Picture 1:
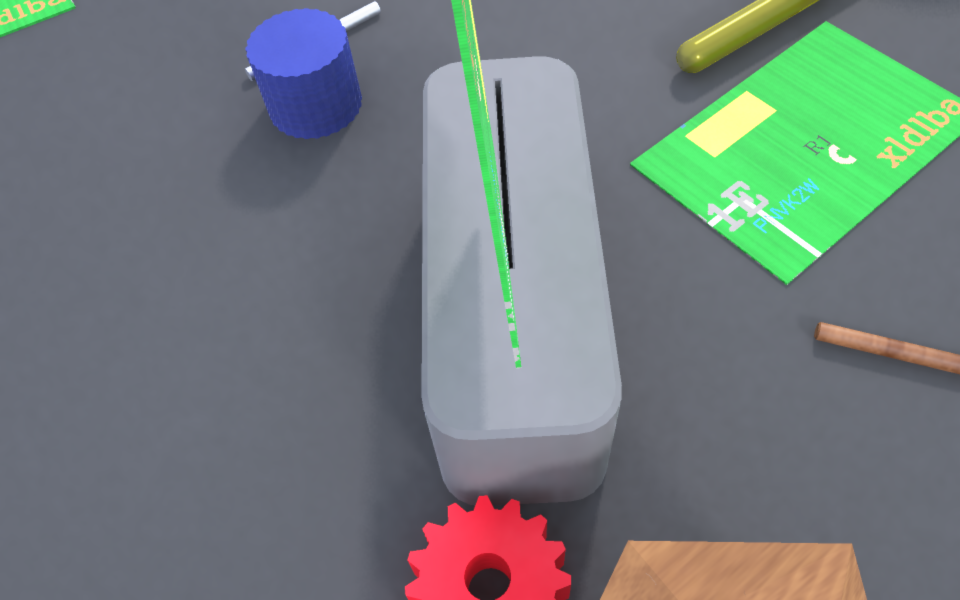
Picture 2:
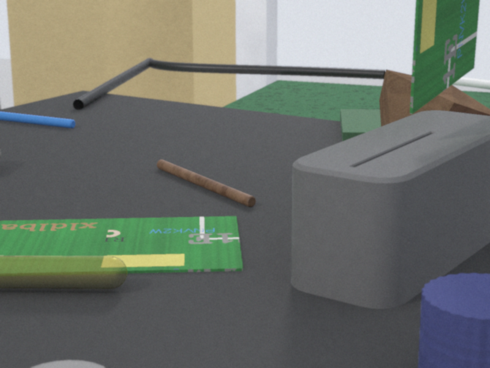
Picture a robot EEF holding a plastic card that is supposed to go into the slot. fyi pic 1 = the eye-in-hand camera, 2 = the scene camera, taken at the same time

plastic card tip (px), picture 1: [504, 249]
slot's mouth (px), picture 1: [503, 165]
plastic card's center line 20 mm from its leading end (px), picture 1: [490, 167]
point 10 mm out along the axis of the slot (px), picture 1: [501, 133]
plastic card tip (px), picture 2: [443, 90]
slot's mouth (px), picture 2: [395, 147]
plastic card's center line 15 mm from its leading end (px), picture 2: [447, 45]
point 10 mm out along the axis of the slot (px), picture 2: [396, 116]
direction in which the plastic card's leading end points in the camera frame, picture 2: [0.02, 0.91, 0.41]
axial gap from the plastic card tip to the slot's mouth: 13 mm
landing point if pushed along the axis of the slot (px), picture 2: [441, 129]
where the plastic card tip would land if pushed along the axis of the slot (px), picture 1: [506, 288]

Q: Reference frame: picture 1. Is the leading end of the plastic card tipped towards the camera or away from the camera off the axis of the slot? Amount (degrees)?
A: 7 deg towards

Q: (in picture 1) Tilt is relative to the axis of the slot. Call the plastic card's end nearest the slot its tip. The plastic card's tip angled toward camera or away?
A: toward

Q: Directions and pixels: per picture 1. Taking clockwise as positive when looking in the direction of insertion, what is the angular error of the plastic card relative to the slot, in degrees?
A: -3°

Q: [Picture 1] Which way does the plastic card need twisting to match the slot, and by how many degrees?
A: Clockwise, 3°

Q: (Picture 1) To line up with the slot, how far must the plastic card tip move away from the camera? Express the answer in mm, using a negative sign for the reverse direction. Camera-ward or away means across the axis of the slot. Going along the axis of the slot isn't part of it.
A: 32

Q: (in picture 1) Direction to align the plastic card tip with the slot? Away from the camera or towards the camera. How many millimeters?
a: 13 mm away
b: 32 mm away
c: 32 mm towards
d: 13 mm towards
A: b

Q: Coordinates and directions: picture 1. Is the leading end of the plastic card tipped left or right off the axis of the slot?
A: right

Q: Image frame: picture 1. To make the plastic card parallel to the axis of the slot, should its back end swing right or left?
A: right
